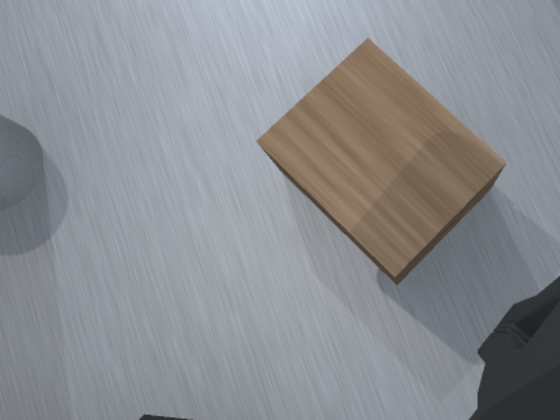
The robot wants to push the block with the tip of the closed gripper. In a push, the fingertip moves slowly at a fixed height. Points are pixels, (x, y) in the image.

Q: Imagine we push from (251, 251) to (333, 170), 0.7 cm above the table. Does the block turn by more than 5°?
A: Yes
